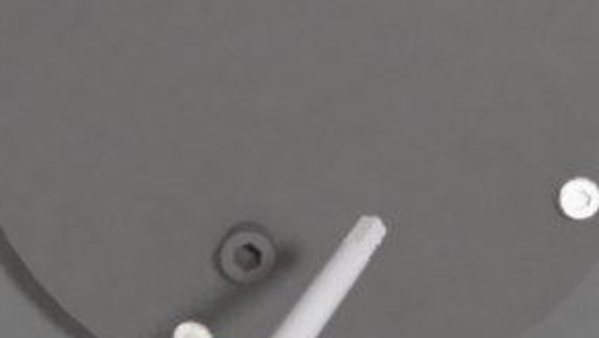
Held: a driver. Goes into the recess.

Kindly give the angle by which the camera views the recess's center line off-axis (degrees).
19.8°

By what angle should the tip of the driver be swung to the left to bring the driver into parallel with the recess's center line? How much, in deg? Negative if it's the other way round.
17.1

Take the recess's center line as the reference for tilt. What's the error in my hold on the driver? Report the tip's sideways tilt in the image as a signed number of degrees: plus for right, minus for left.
17.1°

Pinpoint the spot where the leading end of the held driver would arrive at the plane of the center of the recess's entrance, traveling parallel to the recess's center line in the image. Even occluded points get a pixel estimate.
[362, 165]

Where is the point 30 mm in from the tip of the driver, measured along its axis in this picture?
[304, 322]

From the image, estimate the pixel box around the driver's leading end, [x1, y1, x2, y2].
[356, 215, 386, 242]

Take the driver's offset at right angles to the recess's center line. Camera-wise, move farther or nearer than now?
Farther

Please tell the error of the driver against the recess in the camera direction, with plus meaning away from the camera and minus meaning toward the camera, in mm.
-14 mm

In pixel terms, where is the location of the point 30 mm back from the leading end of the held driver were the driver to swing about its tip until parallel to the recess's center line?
[383, 315]

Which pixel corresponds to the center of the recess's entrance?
[247, 257]

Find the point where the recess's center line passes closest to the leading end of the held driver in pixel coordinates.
[240, 332]

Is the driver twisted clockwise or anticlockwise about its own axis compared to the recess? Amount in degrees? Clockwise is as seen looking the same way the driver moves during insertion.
Clockwise, 20.3°

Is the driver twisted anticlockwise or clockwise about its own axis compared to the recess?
Clockwise

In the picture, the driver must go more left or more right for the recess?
More left

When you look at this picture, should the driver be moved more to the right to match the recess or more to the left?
left

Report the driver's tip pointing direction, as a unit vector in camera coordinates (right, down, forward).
[0.35, -0.26, 0.90]

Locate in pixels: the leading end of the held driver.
[371, 228]

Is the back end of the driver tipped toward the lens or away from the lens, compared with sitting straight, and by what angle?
Away from the lens, 2.5°

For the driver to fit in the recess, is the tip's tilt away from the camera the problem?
No
